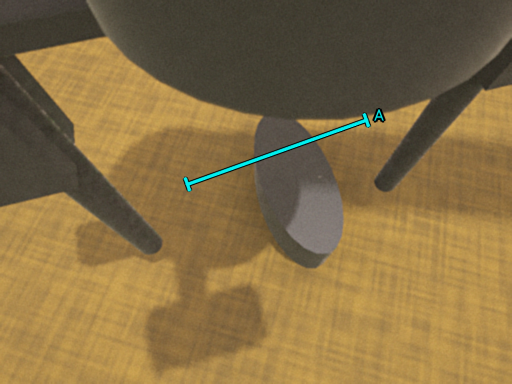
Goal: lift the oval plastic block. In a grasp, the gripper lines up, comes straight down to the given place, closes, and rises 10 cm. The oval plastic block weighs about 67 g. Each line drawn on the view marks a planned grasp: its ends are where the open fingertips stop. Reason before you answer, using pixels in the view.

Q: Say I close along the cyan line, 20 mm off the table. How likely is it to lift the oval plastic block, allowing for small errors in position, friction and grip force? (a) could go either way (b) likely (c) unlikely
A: Open fingertips: [187, 184] and [366, 120]
Way in: clear.
The fingers overlap it by 14 mm from their tips.
Width at the pads: 26 mm
Once gripped, the pads press on it about 20° from head-on.
Weight: about 67 g
Center of mass: [293, 190], 23 mm horizontally from the middle of where it's gripped
The pads can hold that.
Answer: b
